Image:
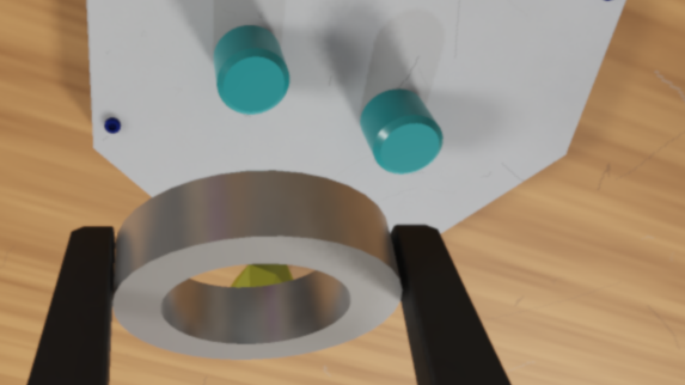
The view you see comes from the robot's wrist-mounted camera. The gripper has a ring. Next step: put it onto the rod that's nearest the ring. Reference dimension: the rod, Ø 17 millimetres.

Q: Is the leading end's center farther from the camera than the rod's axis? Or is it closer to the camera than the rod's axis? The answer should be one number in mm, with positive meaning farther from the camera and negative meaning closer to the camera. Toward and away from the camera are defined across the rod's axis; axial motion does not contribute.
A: -5.7

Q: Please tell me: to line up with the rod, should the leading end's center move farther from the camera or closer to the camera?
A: Farther

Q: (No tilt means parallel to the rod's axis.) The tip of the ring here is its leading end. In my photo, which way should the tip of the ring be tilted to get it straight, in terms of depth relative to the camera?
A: Away from the camera

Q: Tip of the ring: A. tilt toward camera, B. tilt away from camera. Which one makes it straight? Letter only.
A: B

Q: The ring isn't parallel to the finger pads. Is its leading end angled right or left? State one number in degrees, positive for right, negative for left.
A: 0

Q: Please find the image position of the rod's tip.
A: (253, 85)

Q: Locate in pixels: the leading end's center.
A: (249, 247)

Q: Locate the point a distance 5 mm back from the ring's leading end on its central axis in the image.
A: (252, 277)

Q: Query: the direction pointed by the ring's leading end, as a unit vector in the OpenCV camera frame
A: [0.00, -0.82, 0.57]

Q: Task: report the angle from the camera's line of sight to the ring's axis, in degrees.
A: 61°

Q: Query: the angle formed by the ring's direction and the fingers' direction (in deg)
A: 1°

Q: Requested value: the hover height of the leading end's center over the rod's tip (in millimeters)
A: 63.8 mm

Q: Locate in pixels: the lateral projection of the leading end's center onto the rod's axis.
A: (297, 267)

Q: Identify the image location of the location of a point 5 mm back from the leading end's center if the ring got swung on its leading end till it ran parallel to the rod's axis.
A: (253, 269)

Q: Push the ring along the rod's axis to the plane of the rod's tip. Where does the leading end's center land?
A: (221, 68)

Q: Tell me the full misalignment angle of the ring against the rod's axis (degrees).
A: 21°
